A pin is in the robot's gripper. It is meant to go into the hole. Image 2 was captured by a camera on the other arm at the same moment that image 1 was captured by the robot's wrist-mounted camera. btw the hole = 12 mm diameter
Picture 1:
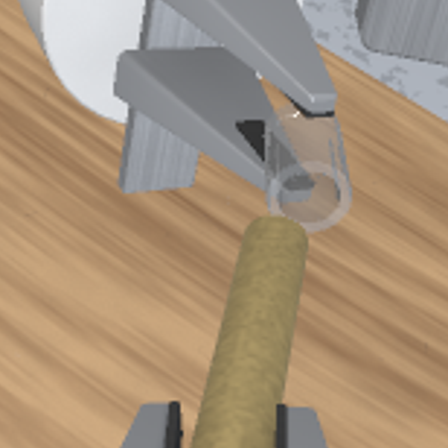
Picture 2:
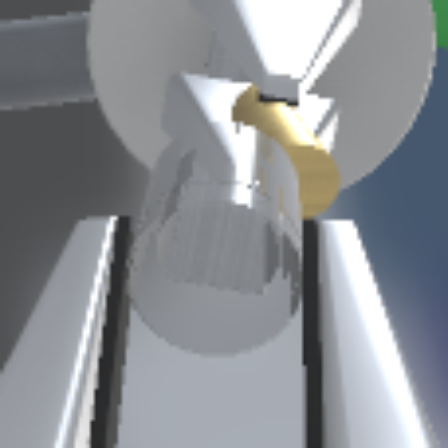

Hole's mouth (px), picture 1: (309, 197)
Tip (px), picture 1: (275, 240)
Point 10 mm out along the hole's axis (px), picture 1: (312, 228)
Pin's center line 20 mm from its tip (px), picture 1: (257, 330)
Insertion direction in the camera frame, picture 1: [-0.05, -0.43, 0.90]
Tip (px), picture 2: (300, 181)
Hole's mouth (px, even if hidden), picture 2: (224, 191)
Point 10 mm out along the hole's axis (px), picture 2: (227, 161)
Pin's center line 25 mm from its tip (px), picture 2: (280, 147)
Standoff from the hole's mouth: 27.5 mm
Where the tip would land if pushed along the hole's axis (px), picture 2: (304, 266)
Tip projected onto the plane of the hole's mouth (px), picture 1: (271, 150)
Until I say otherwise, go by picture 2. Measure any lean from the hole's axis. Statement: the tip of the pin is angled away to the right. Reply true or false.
true
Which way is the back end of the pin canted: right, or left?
It's canted left.
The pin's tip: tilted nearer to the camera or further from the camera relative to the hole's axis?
Nearer
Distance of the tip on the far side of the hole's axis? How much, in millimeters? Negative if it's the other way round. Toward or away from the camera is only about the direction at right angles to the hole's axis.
9.1
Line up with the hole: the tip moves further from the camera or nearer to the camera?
Nearer
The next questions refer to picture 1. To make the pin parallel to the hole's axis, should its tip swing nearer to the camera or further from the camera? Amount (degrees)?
3 degrees further
